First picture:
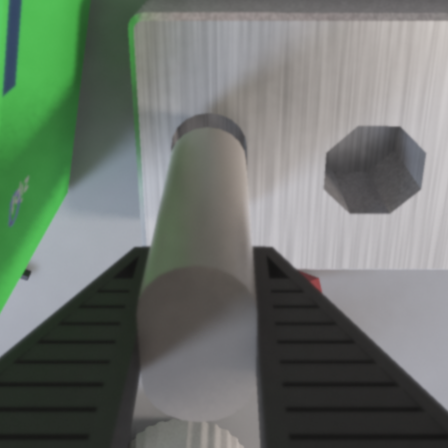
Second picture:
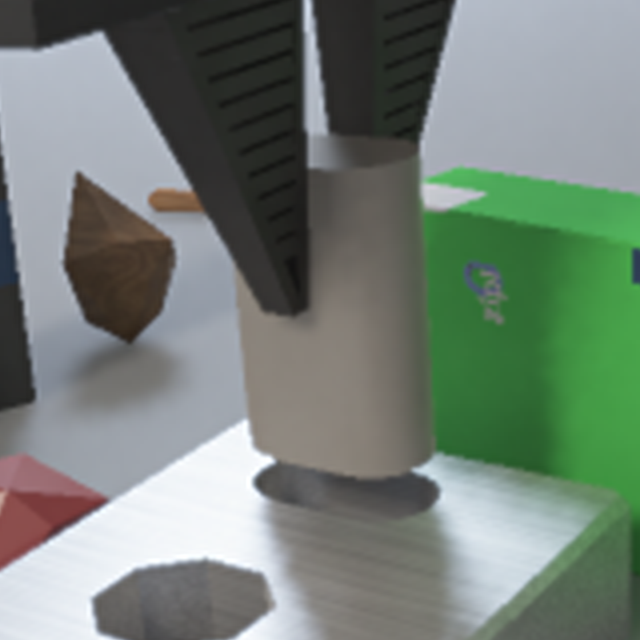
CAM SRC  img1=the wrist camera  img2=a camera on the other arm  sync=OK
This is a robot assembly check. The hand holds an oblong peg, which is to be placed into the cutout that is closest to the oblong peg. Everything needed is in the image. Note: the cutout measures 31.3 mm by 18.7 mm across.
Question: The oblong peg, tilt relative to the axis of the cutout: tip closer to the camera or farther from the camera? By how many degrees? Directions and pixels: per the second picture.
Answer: farther, 0.1°
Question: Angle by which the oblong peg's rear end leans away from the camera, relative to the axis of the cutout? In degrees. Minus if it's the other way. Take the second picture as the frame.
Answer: -0.1
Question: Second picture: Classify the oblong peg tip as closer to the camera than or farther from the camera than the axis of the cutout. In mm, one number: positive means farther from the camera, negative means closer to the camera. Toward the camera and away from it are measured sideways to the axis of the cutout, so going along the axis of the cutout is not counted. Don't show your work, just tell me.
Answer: 0
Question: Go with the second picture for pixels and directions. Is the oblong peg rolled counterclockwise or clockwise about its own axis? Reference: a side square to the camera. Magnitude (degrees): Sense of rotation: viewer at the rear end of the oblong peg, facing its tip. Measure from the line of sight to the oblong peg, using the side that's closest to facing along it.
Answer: clockwise, 34.3°
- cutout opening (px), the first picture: x=209, y=171
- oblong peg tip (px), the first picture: x=208, y=185
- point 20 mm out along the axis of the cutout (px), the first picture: x=205, y=218
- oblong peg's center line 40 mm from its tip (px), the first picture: x=199, y=316
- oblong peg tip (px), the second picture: x=340, y=445
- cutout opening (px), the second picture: x=344, y=485
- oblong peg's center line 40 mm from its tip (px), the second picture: x=322, y=193
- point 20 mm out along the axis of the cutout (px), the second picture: x=336, y=365
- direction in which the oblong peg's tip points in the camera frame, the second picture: [0.11, 0.93, 0.35]
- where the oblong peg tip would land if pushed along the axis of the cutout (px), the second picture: x=343, y=485
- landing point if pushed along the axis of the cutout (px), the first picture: x=209, y=171
